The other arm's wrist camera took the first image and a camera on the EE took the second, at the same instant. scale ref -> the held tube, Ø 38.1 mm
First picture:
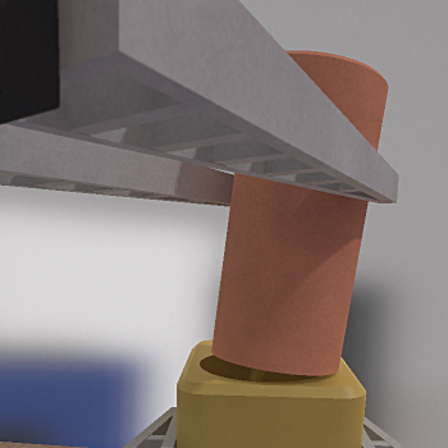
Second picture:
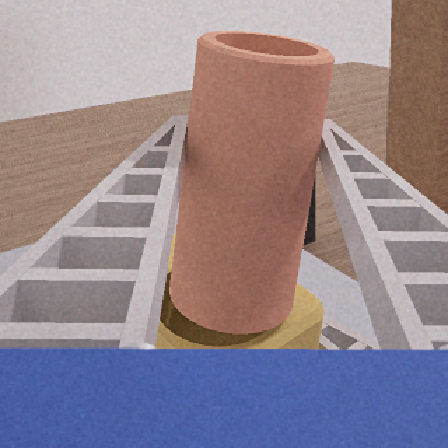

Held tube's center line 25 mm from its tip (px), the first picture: (287, 275)
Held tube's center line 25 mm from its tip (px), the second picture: (242, 219)
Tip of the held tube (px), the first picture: (274, 359)
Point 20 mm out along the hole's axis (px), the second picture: (221, 244)
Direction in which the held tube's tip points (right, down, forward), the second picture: [-0.13, 0.96, 0.24]
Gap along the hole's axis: 0.24 cm
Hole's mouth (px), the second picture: (216, 298)
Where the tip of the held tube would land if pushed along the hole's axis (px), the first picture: (274, 367)

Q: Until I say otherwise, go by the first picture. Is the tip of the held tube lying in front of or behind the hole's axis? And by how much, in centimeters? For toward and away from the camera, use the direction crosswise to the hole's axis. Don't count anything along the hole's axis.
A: 0.27 cm in front

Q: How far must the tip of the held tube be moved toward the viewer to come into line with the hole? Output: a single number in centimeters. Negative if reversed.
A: -0.27
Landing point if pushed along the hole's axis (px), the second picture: (231, 299)
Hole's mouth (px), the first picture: (262, 364)
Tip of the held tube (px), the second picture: (231, 292)

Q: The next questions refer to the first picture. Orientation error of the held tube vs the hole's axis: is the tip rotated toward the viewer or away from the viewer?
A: Toward

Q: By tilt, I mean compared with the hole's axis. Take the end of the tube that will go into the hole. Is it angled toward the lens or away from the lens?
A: Toward the lens

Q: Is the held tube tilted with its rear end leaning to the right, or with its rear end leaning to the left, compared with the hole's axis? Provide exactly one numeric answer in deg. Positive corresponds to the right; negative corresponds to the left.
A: 6

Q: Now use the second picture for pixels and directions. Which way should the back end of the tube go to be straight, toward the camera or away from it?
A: Toward the camera, by 7°.

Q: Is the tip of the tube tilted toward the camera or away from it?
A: toward
